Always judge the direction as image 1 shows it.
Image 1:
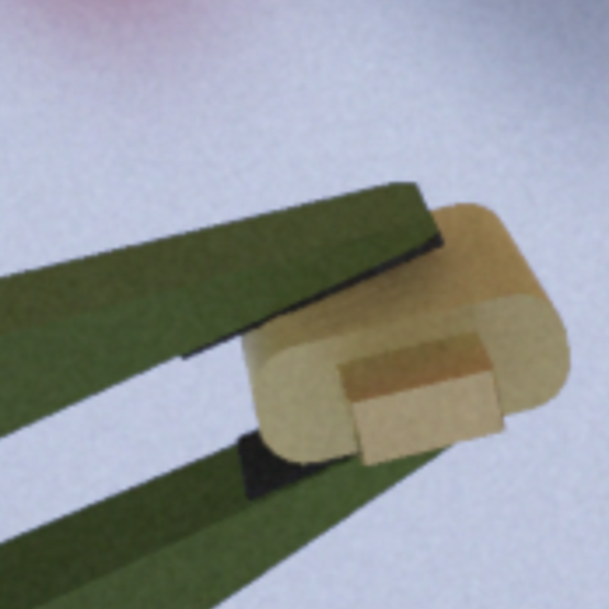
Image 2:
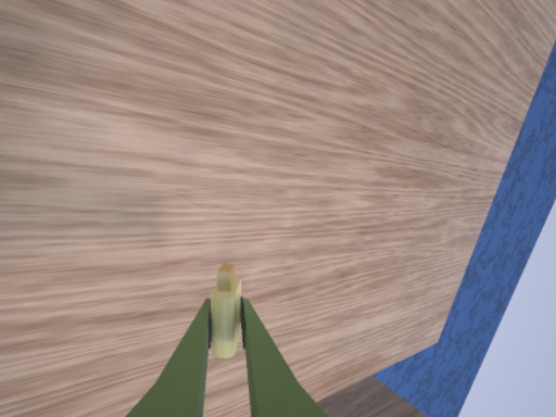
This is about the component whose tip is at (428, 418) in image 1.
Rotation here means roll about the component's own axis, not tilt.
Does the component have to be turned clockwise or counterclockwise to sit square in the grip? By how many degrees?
11.4 degrees counterclockwise
